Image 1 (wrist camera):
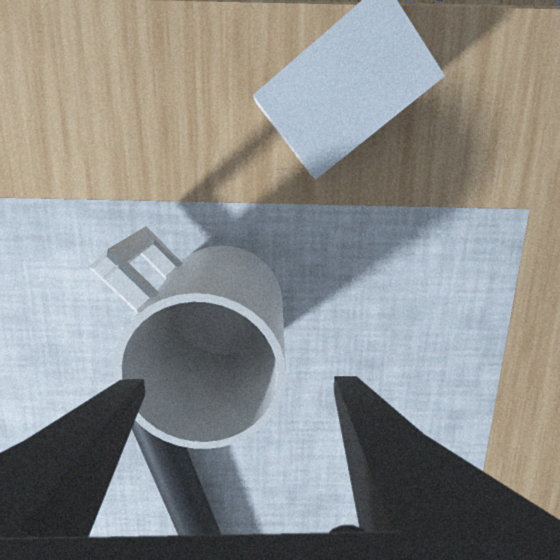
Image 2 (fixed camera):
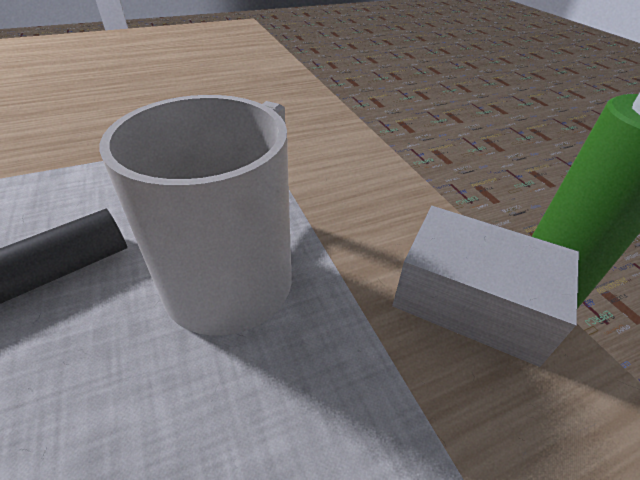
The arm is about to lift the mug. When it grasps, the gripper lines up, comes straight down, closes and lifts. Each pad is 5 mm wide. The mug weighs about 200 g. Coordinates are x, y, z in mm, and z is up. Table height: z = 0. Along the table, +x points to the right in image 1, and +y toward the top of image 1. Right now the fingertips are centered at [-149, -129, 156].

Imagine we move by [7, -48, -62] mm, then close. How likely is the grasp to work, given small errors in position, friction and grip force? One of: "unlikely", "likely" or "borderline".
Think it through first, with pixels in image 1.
Open fingertips: [211, 413] and [328, 411]
Their height above the table: 95 mm
Way in: clear.
Between the pads: nothing. They close 2 mm short of it.
Answer: unlikely

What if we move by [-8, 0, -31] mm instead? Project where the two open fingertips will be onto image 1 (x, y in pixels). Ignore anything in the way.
[147, 339] and [298, 337]

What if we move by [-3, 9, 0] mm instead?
[129, 356] and [323, 353]

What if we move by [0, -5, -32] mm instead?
[172, 349] and [321, 347]
